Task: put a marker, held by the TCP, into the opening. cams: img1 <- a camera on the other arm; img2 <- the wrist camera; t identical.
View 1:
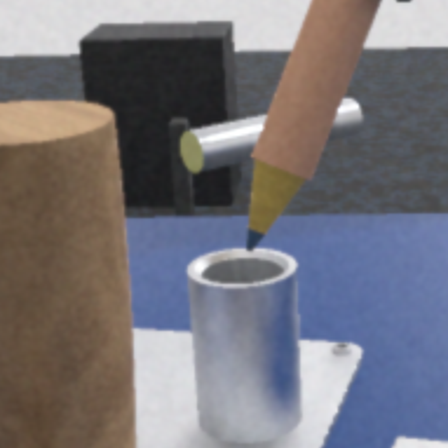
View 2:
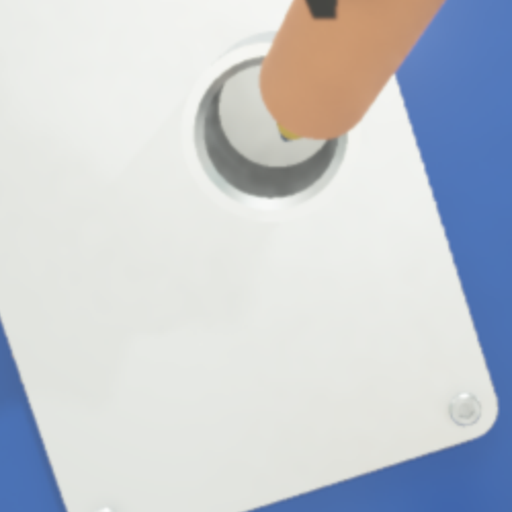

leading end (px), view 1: x=248, y=250
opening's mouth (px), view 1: x=242, y=266
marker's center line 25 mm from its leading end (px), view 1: x=289, y=146
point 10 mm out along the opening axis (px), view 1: x=239, y=224
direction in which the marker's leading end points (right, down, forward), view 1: [-0.37, 0.92, 0.11]
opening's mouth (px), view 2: x=271, y=133
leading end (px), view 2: x=285, y=136
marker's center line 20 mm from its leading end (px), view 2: x=316, y=83
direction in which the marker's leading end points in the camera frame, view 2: [-0.23, 0.34, 0.91]
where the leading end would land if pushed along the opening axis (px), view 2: x=286, y=133
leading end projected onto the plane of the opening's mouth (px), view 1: x=249, y=268
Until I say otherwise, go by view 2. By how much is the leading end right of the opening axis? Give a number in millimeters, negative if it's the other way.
2
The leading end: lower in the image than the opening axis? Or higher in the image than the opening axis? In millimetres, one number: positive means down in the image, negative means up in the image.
0
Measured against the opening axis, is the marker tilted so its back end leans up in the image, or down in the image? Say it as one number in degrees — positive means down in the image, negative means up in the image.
-25
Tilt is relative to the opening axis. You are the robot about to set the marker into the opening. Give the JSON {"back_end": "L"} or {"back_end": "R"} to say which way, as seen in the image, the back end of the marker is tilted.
{"back_end": "R"}
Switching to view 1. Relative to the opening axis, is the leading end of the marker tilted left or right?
left
